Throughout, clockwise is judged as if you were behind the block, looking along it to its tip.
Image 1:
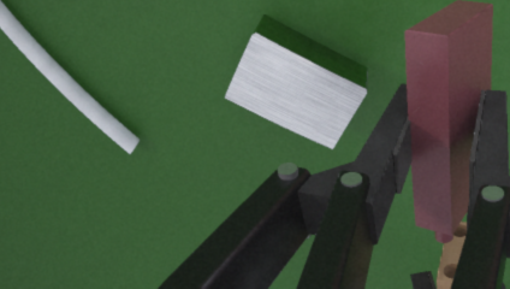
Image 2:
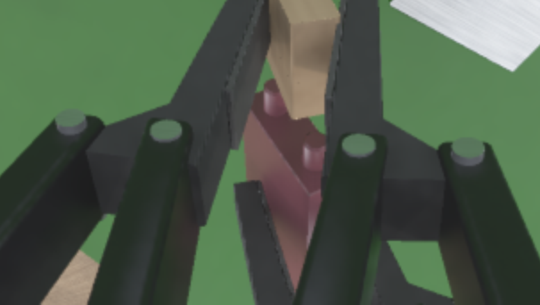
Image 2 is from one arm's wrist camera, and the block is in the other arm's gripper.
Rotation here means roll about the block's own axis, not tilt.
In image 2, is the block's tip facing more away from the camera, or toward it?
Toward

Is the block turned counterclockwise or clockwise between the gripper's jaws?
Clockwise

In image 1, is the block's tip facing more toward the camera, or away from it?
Away

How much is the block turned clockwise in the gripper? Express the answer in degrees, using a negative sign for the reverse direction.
+15
